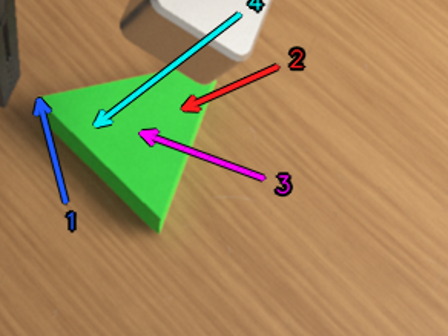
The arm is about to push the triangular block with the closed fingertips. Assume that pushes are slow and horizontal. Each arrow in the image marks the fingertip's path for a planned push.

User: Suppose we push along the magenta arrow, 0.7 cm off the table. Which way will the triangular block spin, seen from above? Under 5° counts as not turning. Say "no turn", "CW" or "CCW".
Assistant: no turn
